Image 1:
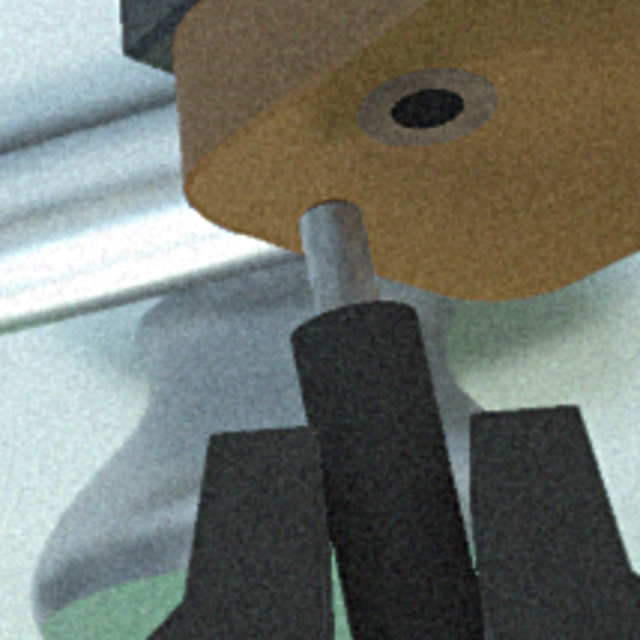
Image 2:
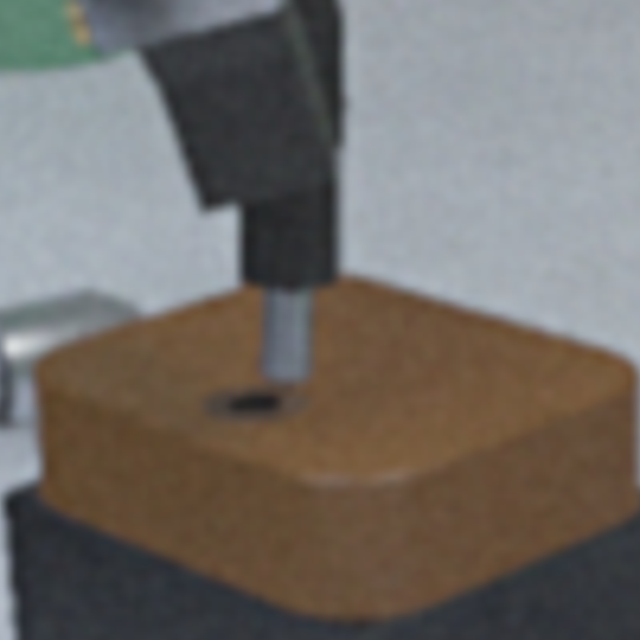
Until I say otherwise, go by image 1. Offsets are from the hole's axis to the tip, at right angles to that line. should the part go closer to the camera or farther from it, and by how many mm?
closer to the camera, 4 mm
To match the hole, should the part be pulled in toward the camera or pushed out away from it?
Pulled in
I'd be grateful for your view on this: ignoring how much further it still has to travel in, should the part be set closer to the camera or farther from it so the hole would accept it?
closer
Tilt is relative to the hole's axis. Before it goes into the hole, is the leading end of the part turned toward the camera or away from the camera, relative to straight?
toward
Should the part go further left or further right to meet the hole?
right
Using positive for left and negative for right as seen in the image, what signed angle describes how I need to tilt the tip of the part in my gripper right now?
-5.7°
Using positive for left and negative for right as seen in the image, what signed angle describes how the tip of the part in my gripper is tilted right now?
5.7°
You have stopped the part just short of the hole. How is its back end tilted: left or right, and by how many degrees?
Right, 5.7°
